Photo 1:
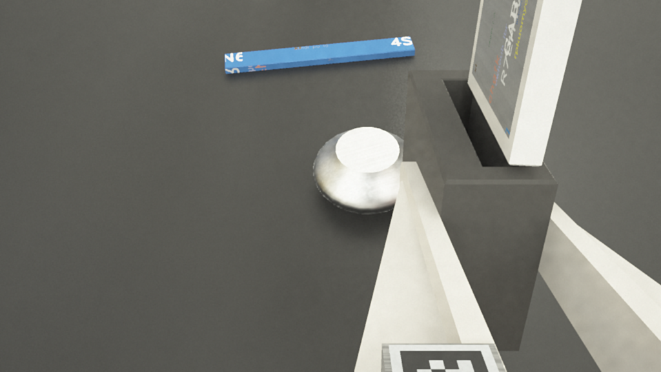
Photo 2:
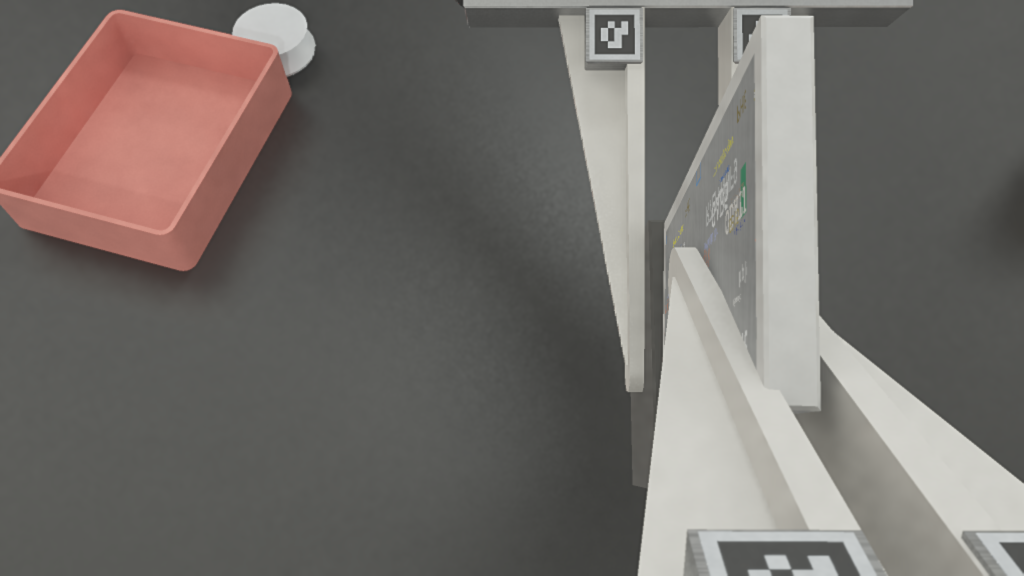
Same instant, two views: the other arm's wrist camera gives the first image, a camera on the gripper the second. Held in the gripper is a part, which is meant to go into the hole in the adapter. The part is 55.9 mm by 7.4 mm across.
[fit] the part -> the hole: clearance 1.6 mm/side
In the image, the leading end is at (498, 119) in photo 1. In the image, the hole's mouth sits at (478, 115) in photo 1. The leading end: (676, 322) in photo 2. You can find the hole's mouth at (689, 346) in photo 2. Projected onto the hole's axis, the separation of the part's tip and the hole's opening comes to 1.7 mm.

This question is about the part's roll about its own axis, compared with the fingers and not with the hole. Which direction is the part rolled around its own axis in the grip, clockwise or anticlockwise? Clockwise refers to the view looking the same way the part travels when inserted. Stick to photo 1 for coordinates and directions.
Clockwise
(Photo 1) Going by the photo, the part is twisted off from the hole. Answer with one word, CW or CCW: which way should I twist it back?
CCW
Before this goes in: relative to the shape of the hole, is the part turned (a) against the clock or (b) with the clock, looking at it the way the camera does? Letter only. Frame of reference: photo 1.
b
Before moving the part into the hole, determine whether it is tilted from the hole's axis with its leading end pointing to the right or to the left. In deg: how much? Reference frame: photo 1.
Left, 1.6°
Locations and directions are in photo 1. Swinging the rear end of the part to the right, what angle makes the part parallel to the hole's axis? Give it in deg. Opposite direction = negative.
-1.6
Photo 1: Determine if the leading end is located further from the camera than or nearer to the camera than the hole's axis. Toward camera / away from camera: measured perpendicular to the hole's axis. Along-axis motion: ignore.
Nearer
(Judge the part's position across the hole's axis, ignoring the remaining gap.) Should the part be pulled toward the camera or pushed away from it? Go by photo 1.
pushed
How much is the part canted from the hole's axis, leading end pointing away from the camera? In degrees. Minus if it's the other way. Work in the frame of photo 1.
-2.2
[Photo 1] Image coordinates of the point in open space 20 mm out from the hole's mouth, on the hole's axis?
(488, 45)
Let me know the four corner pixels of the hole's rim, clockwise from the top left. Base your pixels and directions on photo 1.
(443, 78), (475, 78), (527, 165), (483, 165)
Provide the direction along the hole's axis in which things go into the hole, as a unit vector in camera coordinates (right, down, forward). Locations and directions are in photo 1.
[0.00, 0.86, 0.52]
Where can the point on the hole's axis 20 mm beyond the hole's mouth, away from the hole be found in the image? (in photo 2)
(703, 336)
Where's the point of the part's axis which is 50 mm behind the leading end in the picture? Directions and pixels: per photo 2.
(705, 292)
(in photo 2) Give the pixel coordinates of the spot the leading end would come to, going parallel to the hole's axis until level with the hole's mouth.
(675, 323)
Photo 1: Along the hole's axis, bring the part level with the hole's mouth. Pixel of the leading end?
(497, 125)
